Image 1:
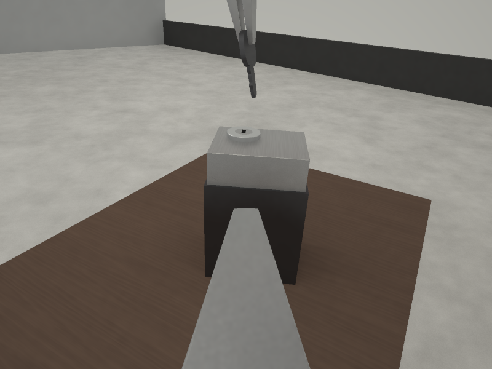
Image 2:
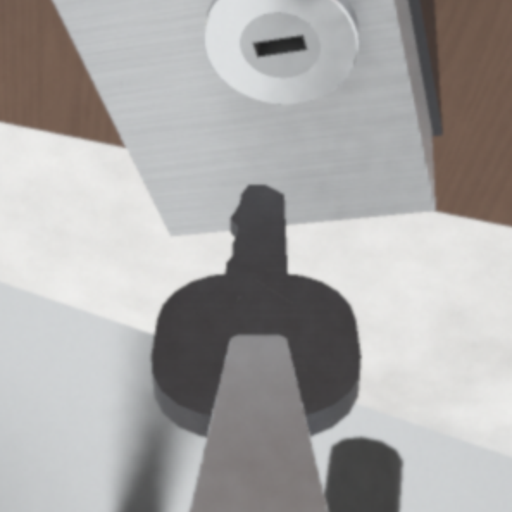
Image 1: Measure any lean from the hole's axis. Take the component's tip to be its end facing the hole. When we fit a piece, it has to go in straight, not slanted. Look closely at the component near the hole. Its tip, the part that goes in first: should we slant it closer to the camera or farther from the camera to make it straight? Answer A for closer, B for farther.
B

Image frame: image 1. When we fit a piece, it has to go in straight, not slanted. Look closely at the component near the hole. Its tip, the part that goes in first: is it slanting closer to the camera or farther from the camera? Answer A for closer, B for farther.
A

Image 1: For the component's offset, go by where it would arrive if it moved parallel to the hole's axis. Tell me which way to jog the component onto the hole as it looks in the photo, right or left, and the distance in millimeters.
Left, 7 millimeters

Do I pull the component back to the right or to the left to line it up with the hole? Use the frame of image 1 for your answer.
left

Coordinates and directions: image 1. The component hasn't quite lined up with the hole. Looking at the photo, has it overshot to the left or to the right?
It has overshot to the right.

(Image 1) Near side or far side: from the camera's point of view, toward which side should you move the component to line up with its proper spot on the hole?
Far side

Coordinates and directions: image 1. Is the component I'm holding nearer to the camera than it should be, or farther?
It's nearer than it should be.

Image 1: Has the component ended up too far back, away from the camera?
No

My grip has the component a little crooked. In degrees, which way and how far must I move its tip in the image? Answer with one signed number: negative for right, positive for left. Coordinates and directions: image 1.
10°

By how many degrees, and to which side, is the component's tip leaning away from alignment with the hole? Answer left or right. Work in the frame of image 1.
10 degrees, right
